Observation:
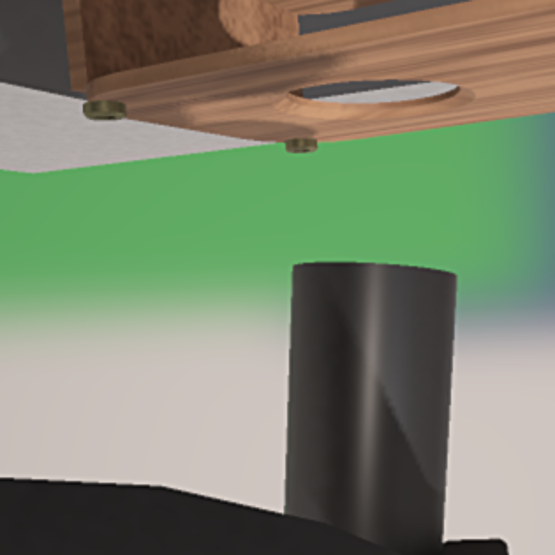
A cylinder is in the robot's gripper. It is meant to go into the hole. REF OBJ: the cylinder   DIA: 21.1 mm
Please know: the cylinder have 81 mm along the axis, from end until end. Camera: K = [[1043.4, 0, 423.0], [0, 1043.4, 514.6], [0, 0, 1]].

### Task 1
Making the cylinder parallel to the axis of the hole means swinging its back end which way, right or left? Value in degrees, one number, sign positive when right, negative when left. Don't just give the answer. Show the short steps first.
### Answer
Leading end at x=375, y=271
30 mm back along its center line: x=364, y=504
If it were straight, that would be at x=387, y=502
The difference has a component of 22.0 px left
At about 7.55 px/mm, that's 22.0 / 7.55 = 2.9 mm
Its back end leans asin(2.9 / 30) = 6° that way, so its leading end points right
Answer: 6
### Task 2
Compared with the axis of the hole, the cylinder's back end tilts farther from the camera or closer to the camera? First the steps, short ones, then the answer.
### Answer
If it were straight, the cylinder would be seen about 88° from end-on
It's seen about 85° from end-on
Its back end leans 88 - 85 = 3° closer to the camera, so its leading end points farther from the camera
Answer: closer
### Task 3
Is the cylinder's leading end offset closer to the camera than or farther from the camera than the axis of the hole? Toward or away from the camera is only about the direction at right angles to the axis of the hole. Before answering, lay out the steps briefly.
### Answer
Leading end at x=375, y=271, hole at x=373, y=101
Gap along the axis ≈ 22.9 mm
Pushed straight in, it lands at x=365, y=81
Its miss has a component of 20.2 px closer to the camera
Scale that way ≈ 1.54 px/mm
Offset = 20.2 / 1.54 = 13.1 mm
Answer: closer
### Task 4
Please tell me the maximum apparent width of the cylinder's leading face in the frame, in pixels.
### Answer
165 px
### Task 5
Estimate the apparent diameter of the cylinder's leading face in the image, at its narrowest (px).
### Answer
16 px
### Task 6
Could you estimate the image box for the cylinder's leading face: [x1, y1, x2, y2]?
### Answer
[292, 261, 457, 280]
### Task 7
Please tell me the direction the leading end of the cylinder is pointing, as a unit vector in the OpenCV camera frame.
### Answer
[0.05, -0.99, -0.13]
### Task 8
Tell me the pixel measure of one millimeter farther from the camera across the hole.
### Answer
1.4
